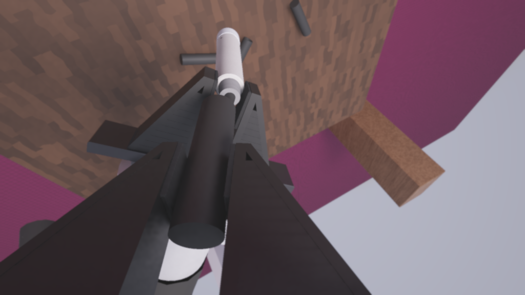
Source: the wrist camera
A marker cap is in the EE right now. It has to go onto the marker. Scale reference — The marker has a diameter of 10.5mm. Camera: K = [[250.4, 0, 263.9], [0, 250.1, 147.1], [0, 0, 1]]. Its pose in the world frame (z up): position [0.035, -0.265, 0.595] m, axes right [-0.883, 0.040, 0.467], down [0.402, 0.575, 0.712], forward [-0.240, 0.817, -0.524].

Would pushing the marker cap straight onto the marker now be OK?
Not yet. Swing the marker cap's rear end 4.6 degrees right, pivoting on its leading end. Move the marker cap 4.8 mm right and 0.7 mm farther from the camera. Then push it straight on.
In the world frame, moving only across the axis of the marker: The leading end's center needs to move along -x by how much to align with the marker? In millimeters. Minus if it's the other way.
4.2
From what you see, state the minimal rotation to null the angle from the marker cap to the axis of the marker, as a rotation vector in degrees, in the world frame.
[-1, -5, -1]
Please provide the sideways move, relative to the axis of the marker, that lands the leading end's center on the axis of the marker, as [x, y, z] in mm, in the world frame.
[-4.2, 1.5, 1.9]
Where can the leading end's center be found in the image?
[218, 108]
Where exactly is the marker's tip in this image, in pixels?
[229, 104]
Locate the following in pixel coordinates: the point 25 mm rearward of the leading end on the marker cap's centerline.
[211, 150]
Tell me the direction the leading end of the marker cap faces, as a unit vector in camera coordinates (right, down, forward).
[-0.03, -0.69, 0.72]
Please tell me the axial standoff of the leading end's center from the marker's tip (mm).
4.7
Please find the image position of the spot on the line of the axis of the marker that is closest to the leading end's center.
[230, 110]
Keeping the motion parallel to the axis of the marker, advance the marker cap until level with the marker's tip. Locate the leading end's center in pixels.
[218, 102]
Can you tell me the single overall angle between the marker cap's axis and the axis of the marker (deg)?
4.6
